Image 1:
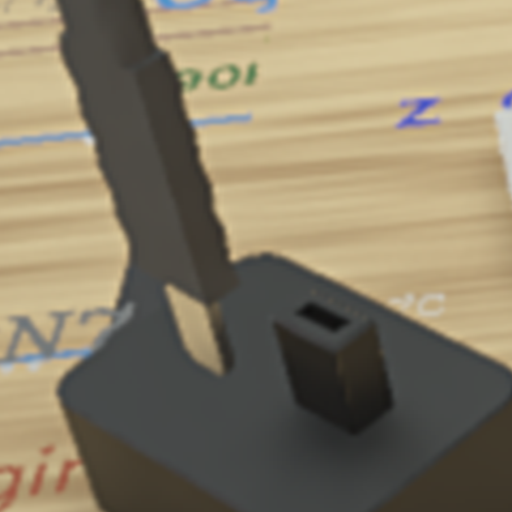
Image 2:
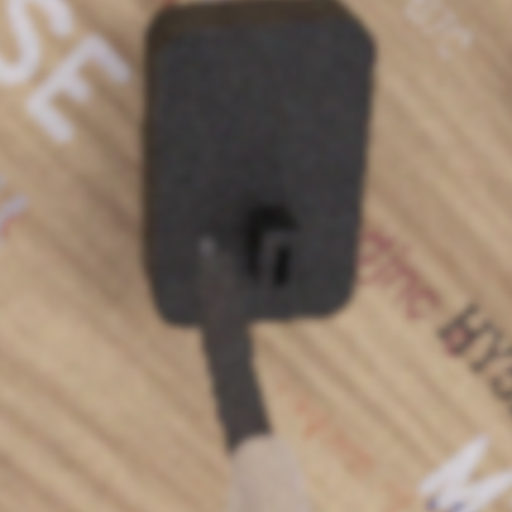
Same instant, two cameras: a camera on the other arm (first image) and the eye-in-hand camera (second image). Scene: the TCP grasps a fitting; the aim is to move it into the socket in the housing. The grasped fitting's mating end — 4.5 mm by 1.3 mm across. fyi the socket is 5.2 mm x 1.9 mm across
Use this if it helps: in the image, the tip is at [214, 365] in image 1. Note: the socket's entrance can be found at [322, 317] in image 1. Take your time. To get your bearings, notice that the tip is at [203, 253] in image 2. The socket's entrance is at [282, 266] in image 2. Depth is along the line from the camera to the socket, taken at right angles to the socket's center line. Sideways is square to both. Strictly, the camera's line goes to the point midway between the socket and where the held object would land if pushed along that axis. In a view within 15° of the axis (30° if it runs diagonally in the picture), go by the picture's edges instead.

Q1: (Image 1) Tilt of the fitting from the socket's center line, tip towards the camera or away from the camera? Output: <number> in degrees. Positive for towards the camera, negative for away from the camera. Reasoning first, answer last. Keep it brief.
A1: Tip at [214, 365]
30 mm back along its center line: [120, 66]
If it were straight, that would be at [119, 50]
The difference has a component of 15.5 px towards the camera
At about 6.63 px/mm, that's 15.5 / 6.63 = 2.3 mm
Its tail end leans asin(2.3 / 30) = 4° that way, so its tip points away from the camera
Answer: -4
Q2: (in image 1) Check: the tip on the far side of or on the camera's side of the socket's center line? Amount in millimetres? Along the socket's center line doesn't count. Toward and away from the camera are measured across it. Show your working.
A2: Image 1: tip at [214, 365], socket at [322, 317]
Image 2: tip at [203, 253], socket at [282, 266]
Let g be the gap along the axis, d the offset away from image 1's camera, and s the offset to the right in image 1
s ≈ -9.3 mm
In image 1 it looks -1.7 mm out along the axis: 0.8 g + 0.6 d + 0.02 s = -1.7
In image 2 it looks -7.3 mm across the axis (right is positive): 0.86 d + 0.51 s = -7.3
Solving: g = 0.3 mm, d = -3.0 mm
Answer: camera's side, 3.0 mm
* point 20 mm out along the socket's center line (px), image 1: [271, 117]
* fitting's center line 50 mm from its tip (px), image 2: [260, 485]
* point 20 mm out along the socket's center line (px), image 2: [317, 336]
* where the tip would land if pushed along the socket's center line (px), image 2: [203, 252]
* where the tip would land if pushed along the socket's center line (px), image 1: [215, 368]
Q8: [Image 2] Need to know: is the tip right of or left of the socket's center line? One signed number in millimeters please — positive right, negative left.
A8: -7.5
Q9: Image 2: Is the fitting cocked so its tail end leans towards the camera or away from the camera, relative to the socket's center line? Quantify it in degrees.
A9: away, 2°
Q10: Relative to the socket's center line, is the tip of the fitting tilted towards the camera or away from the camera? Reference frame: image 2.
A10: towards
